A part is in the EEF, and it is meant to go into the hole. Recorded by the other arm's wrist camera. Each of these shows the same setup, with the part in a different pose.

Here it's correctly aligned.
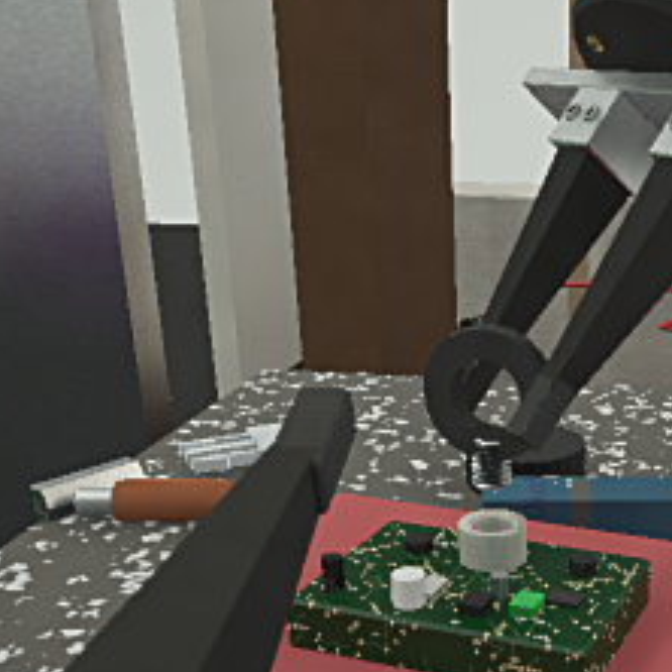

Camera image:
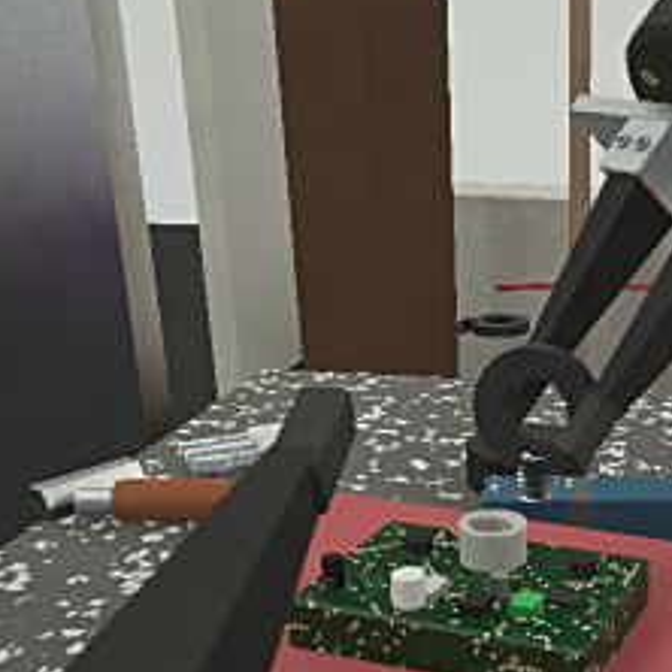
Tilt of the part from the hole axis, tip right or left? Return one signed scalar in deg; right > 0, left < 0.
-2
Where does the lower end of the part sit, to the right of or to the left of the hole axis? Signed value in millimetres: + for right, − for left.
10.8
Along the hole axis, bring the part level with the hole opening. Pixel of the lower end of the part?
(535, 511)

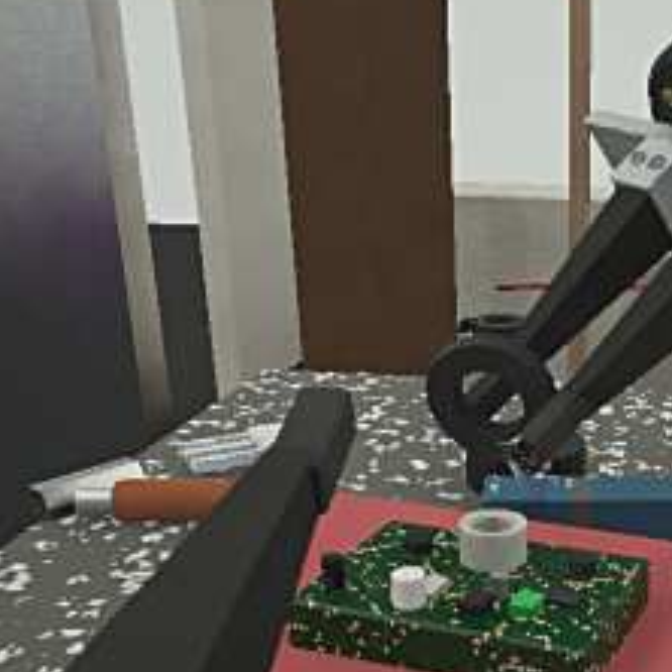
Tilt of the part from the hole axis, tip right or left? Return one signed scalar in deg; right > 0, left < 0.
27
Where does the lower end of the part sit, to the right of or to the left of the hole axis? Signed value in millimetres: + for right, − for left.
10.9
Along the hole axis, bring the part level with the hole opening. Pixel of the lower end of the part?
(535, 510)

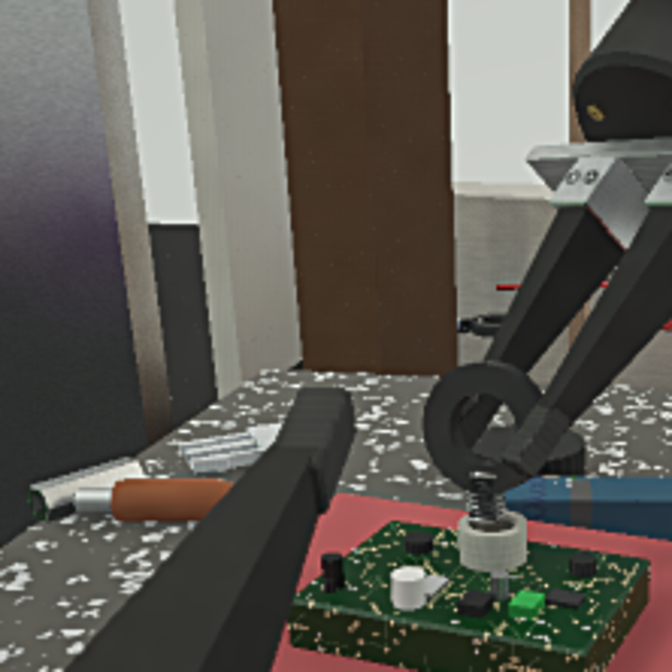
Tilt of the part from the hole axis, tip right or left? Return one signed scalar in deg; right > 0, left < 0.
-2
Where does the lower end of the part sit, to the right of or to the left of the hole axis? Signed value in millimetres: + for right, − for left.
-1.6
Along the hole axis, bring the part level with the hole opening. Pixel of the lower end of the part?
(486, 521)

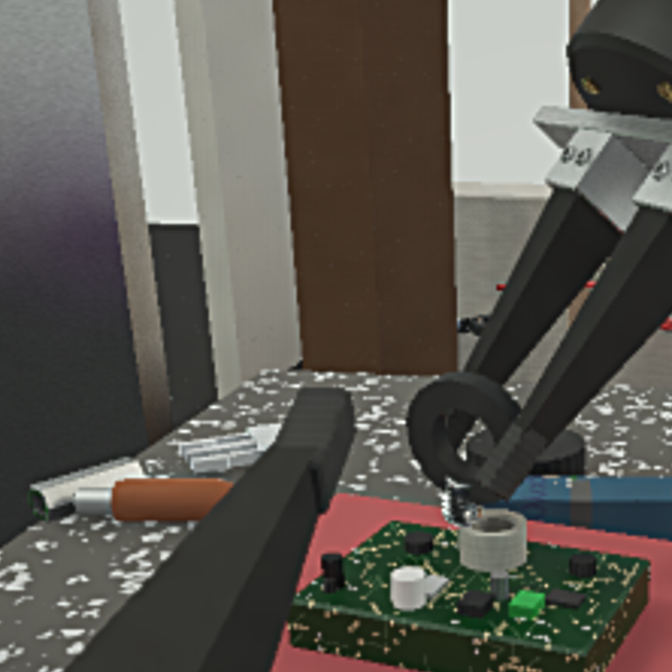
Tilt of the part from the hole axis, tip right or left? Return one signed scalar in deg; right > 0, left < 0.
-7
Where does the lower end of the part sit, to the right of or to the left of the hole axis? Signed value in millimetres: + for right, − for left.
-7.9
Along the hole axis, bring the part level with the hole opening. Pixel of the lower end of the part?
(461, 520)

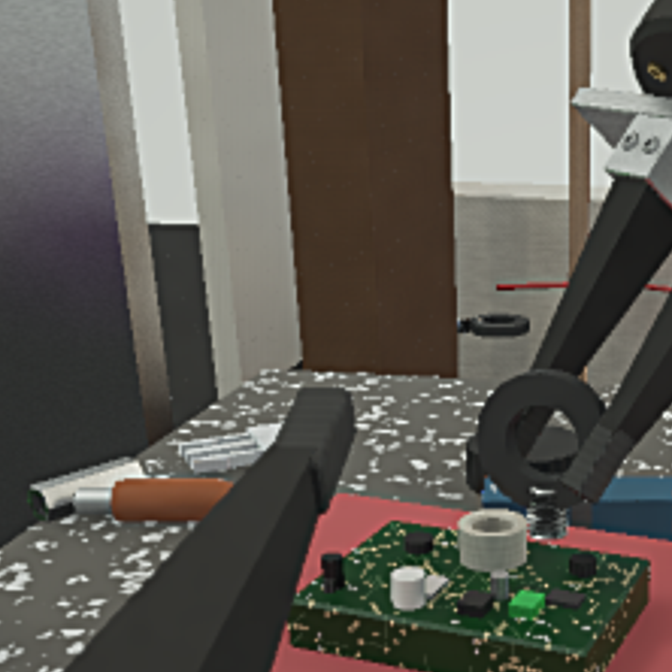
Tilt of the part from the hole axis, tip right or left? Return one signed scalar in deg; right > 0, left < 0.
1
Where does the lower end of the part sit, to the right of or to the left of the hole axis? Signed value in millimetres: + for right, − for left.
13.4
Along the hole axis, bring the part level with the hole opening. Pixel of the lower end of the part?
(547, 548)

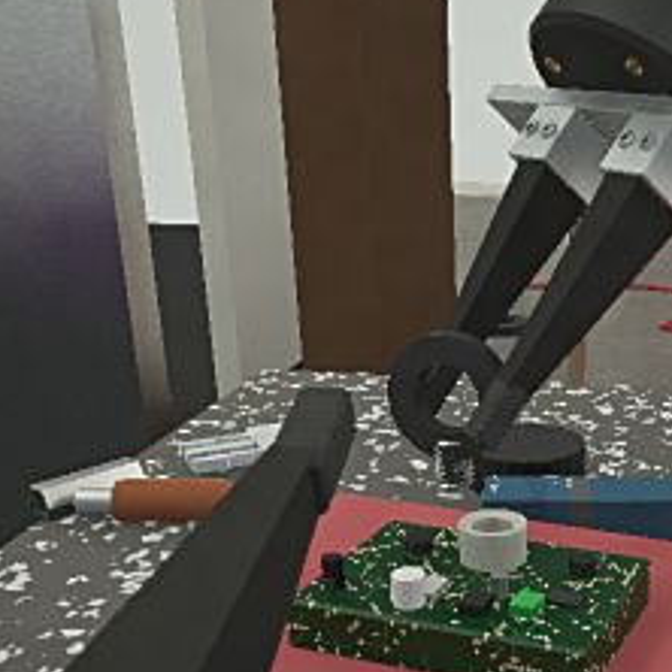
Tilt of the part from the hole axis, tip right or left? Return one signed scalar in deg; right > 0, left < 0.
1
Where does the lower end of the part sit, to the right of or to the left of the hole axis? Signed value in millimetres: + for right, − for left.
-9.5
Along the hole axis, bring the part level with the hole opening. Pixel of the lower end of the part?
(455, 502)

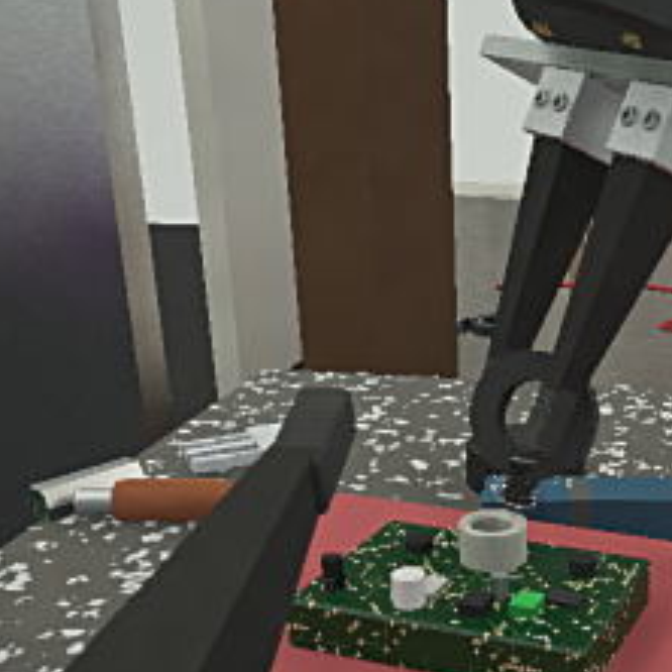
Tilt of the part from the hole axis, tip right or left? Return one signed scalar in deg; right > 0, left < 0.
-13
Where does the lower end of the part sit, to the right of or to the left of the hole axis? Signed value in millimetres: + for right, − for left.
5.8
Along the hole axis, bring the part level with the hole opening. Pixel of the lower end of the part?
(515, 516)
